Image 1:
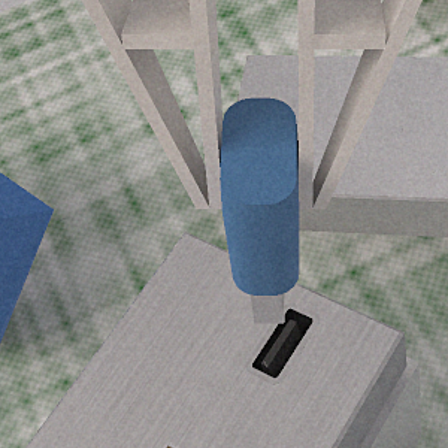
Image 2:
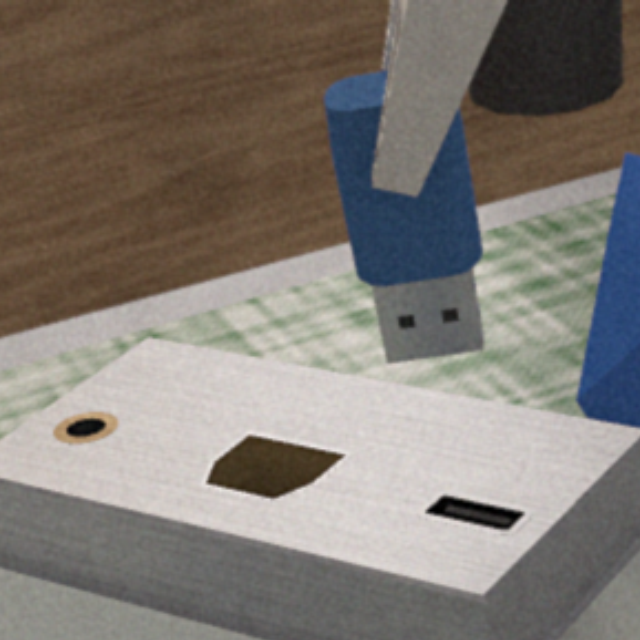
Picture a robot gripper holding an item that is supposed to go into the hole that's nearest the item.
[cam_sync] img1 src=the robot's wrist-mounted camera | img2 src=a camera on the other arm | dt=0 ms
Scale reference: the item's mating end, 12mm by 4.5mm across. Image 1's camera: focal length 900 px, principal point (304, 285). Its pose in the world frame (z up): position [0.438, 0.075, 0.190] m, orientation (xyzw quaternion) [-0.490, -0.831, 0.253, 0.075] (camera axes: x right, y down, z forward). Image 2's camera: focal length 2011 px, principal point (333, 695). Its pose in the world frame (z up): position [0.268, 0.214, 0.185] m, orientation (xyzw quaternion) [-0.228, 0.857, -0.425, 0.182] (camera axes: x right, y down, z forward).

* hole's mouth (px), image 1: (282, 342)
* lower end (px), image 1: (269, 286)
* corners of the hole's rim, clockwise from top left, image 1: (289, 307), (314, 319), (276, 379), (250, 366)
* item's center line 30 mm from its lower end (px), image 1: (260, 172)
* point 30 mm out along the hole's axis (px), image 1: (252, 250)
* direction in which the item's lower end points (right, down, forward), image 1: [0.00, 0.44, 0.90]
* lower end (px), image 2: (435, 348)
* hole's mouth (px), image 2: (474, 513)
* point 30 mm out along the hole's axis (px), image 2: (455, 299)
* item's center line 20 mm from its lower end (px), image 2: (408, 203)
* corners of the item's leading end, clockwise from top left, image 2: (387, 345), (483, 331), (484, 351), (387, 365)
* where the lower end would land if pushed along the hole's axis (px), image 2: (452, 521)
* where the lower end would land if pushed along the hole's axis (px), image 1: (292, 357)
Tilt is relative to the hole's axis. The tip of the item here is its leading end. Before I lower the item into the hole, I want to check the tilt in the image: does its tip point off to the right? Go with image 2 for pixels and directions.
Yes
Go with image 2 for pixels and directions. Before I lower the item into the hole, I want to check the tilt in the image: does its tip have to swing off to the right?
No
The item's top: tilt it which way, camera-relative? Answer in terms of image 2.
Away from the camera.
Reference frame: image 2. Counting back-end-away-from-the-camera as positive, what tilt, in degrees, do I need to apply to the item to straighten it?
7 degrees
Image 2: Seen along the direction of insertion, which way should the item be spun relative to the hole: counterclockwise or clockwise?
It should be spun clockwise.
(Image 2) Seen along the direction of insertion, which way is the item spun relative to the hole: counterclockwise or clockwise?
It's spun counterclockwise.
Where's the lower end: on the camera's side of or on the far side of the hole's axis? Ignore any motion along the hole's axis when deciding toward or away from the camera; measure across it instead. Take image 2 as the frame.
camera's side
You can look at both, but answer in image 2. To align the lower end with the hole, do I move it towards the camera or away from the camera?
away
